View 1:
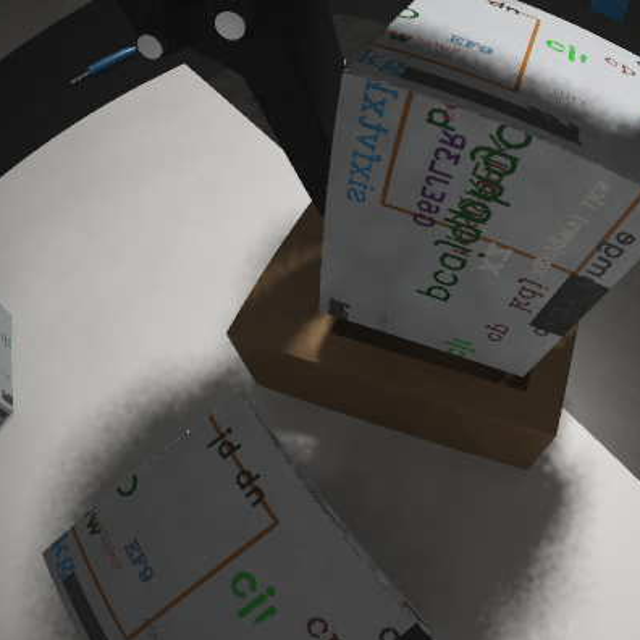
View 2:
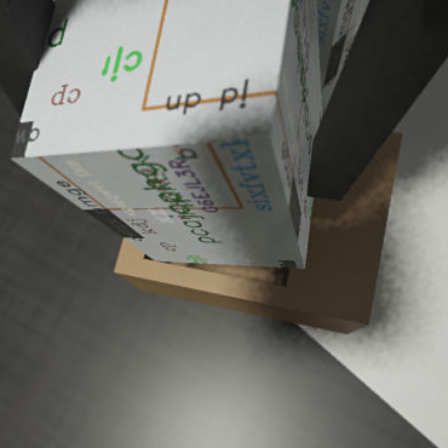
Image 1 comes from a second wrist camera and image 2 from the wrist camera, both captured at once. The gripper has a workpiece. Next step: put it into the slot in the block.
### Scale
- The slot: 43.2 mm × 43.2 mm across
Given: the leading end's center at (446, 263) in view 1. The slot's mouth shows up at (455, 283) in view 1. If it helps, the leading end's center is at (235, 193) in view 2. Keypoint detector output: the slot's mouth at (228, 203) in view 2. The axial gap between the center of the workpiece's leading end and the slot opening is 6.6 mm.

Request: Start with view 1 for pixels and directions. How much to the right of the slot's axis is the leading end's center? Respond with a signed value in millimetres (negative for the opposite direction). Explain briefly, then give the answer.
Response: Leading end at (446, 263), slot at (455, 283)
Gap along the axis ≈ 6.6 mm
Pushed straight in, it lands at (444, 281)
Its miss has a component of 11.4 px to the left
Scale that way ≈ 4.38 px/mm
Offset = 11.4 / 4.38 = 2.6 mm
=> -2.6
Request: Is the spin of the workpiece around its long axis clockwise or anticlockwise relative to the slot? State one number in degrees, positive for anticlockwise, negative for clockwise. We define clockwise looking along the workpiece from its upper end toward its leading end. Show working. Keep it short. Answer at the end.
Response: Across its leading end, its midline runs from (354, 233) to (535, 295)
Matched to the slot, that would run from (357, 227) to (533, 301)
So it's rolled about 5° anticlockwise
=> 5
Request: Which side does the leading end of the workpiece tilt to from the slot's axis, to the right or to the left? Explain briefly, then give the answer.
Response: Leading end at (446, 263)
50 mm back along its center line: (540, 68)
If it were straight, that would be at (478, 47)
The difference has a component of 64.7 px to the right
At about 7.03 px/mm, that's 64.7 / 7.03 = 9.2 mm
Its upper end leans asin(9.2 / 50) = 11° that way, so its leading end points to the left
=> Left
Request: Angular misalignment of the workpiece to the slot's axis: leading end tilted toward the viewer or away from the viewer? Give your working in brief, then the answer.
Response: If it were straight, the workpiece would be seen about 41° from end-on
It's seen about 39° from end-on
Its upper end leans 41 - 39 = 2° toward the viewer, so its leading end points away from the viewer
=> Away
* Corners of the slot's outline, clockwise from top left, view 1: (401, 200), (561, 246), (526, 392), (329, 332)
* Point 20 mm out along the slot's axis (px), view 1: (465, 221)
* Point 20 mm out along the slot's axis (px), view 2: (220, 167)
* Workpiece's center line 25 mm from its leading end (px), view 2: (206, 136)
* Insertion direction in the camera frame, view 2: [0.17, 0.18, 0.97]
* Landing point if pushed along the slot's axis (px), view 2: (237, 203)
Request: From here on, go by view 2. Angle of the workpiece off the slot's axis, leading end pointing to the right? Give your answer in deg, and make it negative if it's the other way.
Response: 10
